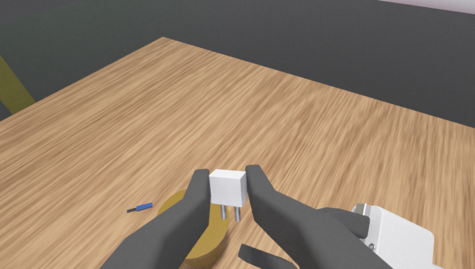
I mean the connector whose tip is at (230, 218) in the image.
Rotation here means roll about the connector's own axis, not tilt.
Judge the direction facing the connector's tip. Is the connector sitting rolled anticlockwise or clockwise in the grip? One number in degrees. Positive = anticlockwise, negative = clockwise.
+24.0
